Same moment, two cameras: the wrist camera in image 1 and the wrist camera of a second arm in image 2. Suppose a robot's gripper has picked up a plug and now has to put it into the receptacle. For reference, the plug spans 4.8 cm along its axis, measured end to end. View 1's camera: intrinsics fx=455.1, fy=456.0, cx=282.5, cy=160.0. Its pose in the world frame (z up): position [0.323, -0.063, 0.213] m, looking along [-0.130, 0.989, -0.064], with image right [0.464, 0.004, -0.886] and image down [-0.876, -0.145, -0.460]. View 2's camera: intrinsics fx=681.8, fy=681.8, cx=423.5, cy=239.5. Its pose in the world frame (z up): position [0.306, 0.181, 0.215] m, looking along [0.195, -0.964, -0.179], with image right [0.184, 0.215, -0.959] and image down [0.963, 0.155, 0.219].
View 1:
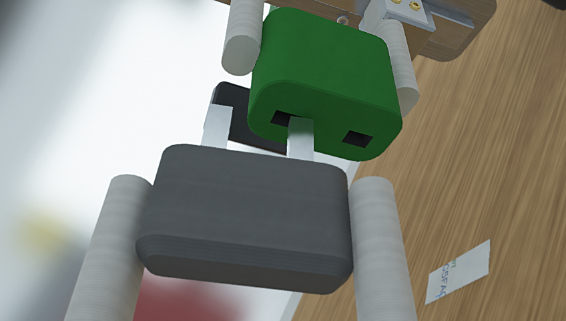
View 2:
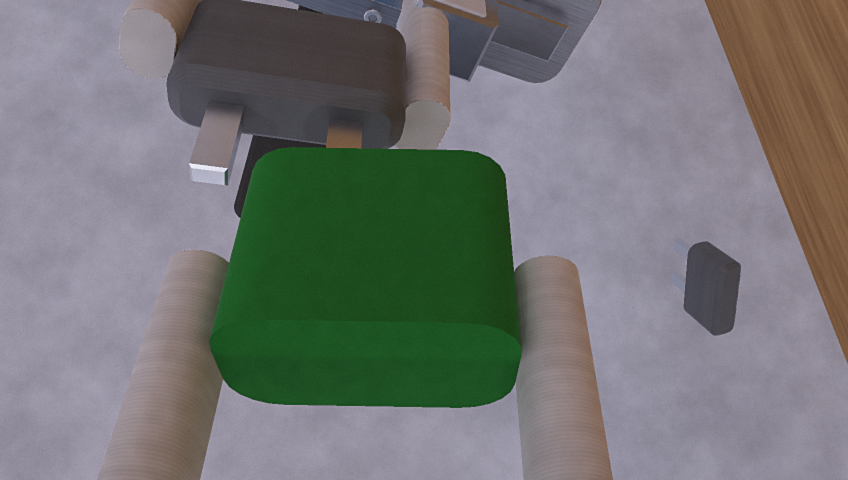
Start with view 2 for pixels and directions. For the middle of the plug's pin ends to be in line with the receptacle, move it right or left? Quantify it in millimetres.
Right, 18 mm
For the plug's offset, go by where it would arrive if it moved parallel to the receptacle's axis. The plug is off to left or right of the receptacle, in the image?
Left
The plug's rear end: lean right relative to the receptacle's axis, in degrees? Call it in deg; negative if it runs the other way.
-1
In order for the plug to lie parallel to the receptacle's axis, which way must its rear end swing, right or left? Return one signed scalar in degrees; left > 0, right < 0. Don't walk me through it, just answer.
-1
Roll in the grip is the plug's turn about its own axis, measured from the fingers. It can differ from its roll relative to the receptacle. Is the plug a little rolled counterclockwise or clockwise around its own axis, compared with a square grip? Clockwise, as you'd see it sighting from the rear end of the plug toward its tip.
Clockwise
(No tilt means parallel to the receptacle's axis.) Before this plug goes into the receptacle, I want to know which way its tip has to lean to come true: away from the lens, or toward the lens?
Away from the lens
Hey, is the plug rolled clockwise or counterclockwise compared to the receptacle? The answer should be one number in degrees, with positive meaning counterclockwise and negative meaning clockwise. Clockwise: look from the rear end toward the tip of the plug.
10
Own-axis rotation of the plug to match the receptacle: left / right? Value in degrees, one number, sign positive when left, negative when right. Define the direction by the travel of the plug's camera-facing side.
10
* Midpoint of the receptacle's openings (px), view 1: (322, 129)
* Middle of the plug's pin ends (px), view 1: (261, 115)
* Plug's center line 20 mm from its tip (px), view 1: (255, 171)
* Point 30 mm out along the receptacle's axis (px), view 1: (326, 220)
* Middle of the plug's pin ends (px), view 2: (274, 184)
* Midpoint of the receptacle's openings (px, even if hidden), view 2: (380, 190)
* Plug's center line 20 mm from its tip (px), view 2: (288, 112)
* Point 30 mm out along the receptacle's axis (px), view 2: (388, 82)
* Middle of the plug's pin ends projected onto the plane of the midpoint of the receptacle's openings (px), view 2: (274, 187)
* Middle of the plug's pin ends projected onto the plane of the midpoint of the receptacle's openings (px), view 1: (261, 114)
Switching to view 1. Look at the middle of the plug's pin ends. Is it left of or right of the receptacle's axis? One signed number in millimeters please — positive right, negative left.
-17
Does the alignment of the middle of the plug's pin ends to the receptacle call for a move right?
Yes
